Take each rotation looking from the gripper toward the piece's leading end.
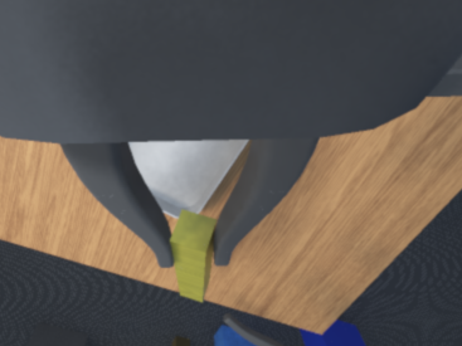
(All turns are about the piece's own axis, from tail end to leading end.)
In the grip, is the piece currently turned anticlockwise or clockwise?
Clockwise
